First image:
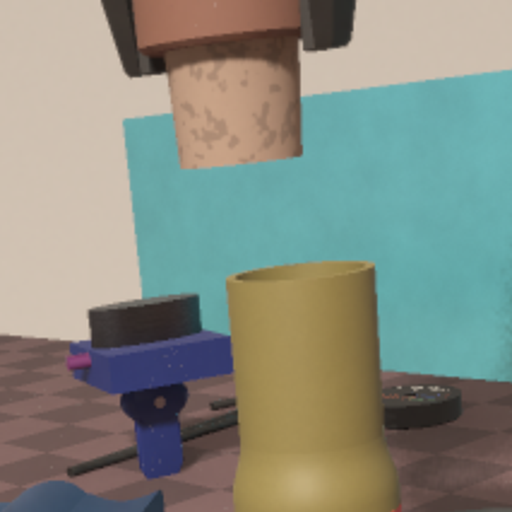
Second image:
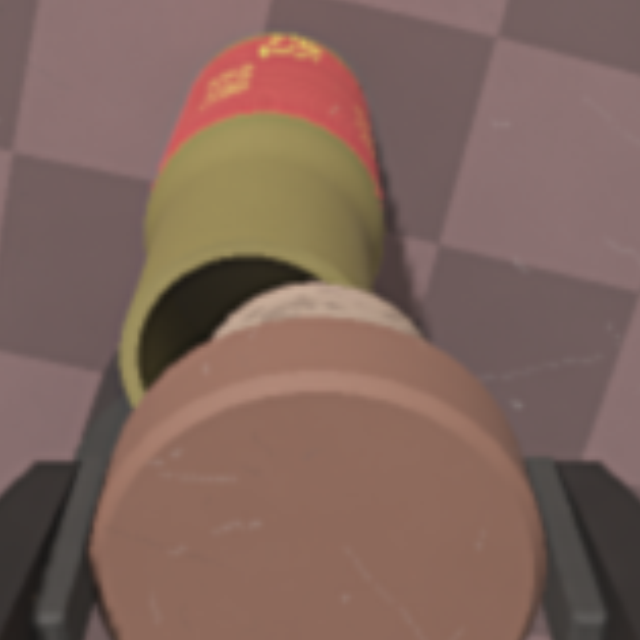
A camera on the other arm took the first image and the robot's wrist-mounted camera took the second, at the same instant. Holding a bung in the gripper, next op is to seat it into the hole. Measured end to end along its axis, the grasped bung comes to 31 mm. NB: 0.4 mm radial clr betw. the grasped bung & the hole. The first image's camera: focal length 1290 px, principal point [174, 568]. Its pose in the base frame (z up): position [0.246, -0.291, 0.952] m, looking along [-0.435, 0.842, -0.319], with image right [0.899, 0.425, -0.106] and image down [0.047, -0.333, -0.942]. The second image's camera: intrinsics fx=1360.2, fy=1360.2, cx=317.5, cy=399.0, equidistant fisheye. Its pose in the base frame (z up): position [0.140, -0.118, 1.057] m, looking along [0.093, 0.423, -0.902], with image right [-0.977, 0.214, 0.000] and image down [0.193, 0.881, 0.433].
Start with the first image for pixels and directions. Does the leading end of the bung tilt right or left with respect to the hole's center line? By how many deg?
0.0°
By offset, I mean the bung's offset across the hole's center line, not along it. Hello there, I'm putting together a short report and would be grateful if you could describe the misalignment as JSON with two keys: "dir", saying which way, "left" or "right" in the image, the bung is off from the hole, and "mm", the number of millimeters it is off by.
{"dir": "left", "mm": 9.1}
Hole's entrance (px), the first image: [299, 271]
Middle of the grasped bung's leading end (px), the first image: [241, 162]
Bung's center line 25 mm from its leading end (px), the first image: [228, 12]
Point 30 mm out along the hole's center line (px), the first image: [287, 99]
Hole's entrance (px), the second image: [249, 361]
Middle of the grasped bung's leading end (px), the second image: [317, 397]
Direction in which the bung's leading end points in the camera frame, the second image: [0.00, -0.43, 0.90]
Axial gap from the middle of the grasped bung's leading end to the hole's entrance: 20.3 mm
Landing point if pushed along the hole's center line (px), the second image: [317, 314]
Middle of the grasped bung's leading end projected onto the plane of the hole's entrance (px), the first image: [250, 276]
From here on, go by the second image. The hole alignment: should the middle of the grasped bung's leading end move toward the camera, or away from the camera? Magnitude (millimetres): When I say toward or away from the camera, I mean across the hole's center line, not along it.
Away, 5.9 mm
